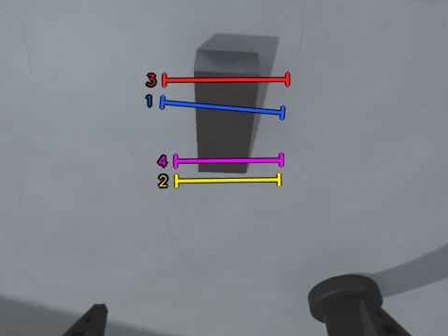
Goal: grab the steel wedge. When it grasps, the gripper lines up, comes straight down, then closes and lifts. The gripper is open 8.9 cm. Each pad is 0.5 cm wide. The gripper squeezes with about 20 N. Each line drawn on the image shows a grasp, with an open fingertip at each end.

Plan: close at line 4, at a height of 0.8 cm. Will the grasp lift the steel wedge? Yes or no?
No
